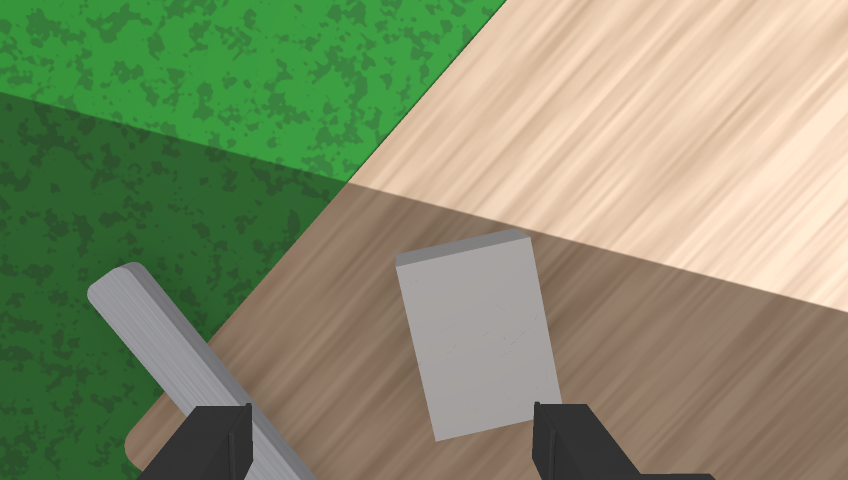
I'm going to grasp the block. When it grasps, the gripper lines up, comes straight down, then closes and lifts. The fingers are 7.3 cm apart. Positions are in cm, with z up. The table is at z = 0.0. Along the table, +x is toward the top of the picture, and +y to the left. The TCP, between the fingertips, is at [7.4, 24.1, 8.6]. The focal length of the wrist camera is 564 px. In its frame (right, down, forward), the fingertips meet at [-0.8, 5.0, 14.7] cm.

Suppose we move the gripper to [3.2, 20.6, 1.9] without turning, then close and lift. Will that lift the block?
No

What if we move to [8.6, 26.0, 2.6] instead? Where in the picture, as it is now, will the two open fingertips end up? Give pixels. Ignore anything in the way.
[240, 320] and [443, 321]
